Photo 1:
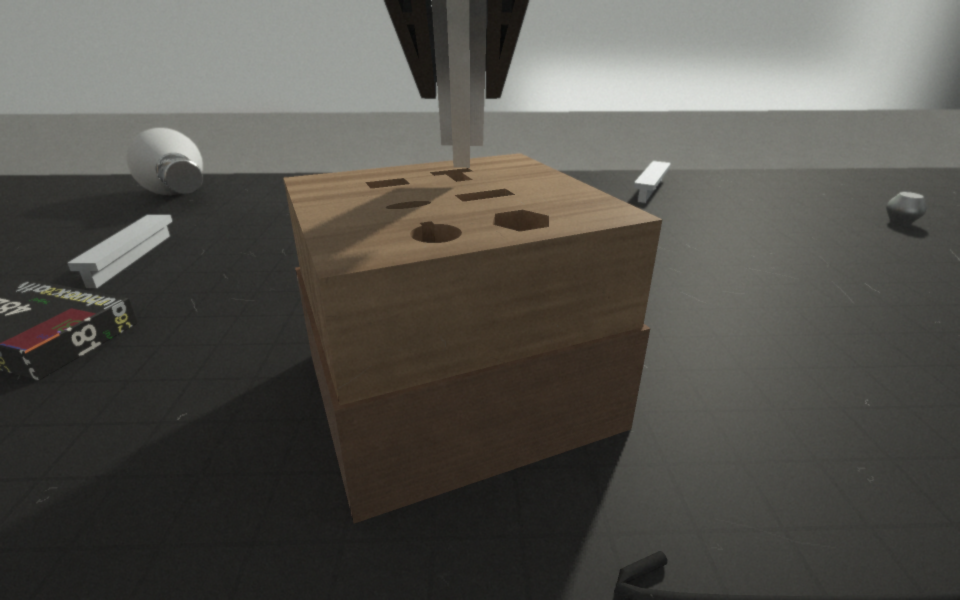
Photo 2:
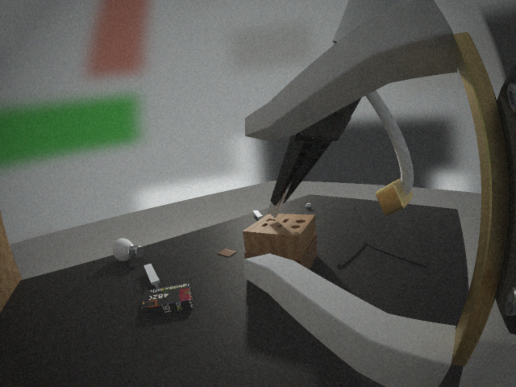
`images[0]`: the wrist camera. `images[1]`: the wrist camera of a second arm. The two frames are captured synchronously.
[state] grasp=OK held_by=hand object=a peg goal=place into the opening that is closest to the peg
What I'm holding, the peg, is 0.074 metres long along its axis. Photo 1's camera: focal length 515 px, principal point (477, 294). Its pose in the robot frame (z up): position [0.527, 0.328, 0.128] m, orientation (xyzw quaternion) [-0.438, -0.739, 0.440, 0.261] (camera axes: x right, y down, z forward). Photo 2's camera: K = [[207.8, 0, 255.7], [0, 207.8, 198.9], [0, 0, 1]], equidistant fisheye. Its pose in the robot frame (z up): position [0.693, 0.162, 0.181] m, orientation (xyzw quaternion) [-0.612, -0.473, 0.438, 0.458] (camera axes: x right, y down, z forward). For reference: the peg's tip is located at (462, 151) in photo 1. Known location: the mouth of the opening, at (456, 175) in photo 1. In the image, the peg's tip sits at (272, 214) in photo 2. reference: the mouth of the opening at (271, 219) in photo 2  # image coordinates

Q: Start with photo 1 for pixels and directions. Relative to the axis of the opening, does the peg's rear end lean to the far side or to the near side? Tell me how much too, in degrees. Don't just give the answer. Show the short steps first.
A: If it were straight, the peg would be seen about 77° from end-on
It's seen about 44° from end-on
Its rear end leans 77 - 44 = 33° to the near side, so its tip points to the far side
So: near side, 33 degrees
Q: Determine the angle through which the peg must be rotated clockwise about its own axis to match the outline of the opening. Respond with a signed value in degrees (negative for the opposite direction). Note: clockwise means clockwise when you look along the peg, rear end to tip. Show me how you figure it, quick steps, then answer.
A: Across its tip, its midline runs from (440, 151) to (483, 151)
Matched to the opening, that would run from (442, 157) to (481, 145)
So it's rolled about 23° clockwise
So: -23
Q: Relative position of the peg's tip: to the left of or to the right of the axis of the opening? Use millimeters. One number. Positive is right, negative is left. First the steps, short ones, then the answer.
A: Tip at (462, 151), opening at (456, 175)
Gap along the axis ≈ 8.8 mm
Pushed straight in, it lands at (462, 176)
Its miss has a component of 5.8 px right
Scale that way ≈ 2.79 px/mm
Offset = 5.8 / 2.79 = 2.1 mm
So: 2.1
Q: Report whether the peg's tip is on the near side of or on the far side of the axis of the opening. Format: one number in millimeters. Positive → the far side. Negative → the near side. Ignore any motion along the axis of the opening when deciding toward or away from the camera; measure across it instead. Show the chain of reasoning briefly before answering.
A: Photo 1: tip at (462, 151), opening at (456, 175)
Photo 2: tip at (272, 214), opening at (271, 219)
Let g be the gap along the axis, d the offset away from photo 1's camera, and s the offset to the right in photo 1
s ≈ 2.1 mm
In photo 1 it looks 8.0 mm out along the axis: 0.96 g + 0.26 d = 8.0
In photo 2 it looks 2.7 mm across the axis (right is positive): -0.68 d + 0.73 s = 2.7
Solving: g = 8.8 mm, d = -1.7 mm
So: -1.7
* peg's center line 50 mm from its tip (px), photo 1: (459, 14)
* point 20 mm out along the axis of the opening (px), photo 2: (270, 208)
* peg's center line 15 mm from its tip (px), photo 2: (275, 207)
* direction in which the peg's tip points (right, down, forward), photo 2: [-0.26, 0.77, 0.58]
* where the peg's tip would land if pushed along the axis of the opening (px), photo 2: (273, 219)
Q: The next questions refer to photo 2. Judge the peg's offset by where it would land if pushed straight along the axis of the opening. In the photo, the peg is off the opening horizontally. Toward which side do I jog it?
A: The left side
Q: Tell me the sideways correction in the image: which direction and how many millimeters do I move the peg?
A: Left, 2.7 mm
